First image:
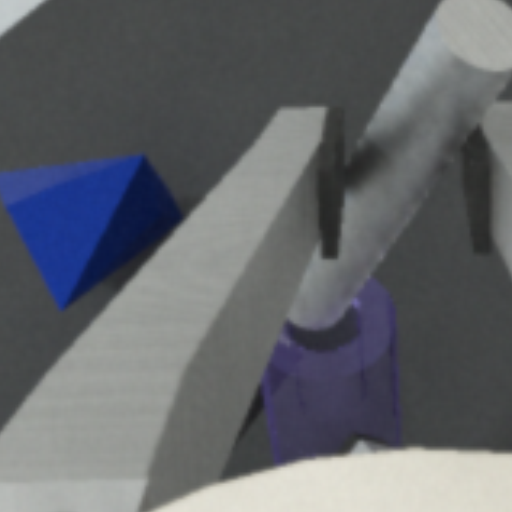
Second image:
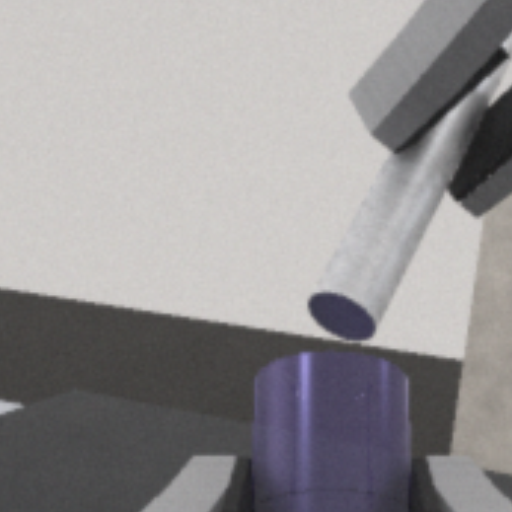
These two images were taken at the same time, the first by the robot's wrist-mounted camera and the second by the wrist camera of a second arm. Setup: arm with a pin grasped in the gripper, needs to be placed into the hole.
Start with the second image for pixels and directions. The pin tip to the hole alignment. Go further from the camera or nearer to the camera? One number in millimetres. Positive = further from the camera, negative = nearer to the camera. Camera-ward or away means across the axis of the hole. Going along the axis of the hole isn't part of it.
+4
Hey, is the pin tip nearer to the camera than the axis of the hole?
Yes
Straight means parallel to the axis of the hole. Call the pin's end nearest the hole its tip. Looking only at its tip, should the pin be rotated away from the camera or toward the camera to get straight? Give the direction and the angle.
Away from the camera, 9°
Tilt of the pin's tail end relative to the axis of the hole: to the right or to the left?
Right
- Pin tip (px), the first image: (311, 295)
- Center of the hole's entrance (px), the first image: (324, 319)
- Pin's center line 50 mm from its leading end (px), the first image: (403, 153)
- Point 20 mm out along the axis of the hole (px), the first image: (317, 249)
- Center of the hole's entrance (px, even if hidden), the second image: (331, 383)
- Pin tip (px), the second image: (341, 317)
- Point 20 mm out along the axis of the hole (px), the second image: (331, 287)
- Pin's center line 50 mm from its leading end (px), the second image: (435, 136)
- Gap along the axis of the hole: 12 mm
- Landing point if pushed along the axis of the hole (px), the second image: (341, 375)
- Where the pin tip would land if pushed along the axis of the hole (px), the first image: (315, 335)
